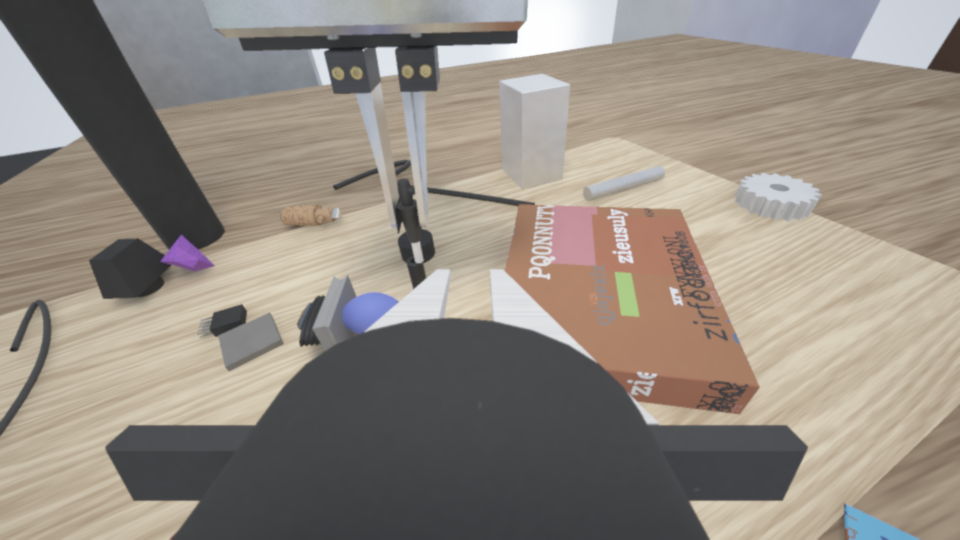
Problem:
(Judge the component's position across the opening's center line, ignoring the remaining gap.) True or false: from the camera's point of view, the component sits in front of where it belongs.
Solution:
True

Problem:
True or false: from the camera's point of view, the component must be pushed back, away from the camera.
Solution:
True

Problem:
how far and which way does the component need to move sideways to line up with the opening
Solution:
3.3 mm left

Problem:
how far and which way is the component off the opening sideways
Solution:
3.3 mm right
